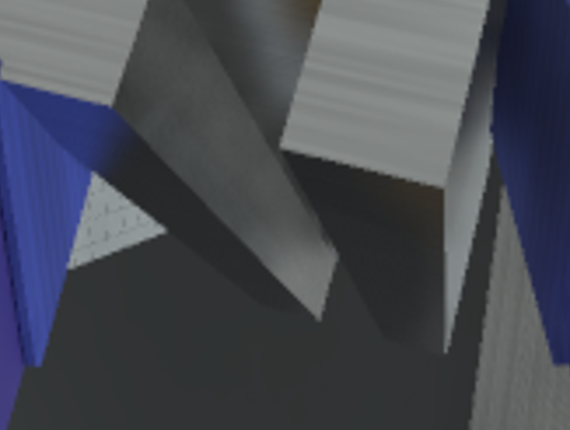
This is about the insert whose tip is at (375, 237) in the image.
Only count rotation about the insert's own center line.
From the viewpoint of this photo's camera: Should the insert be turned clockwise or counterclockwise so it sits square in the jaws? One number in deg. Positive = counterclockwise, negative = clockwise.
16
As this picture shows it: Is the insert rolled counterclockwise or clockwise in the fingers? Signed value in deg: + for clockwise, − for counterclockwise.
16
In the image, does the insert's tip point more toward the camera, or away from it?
away
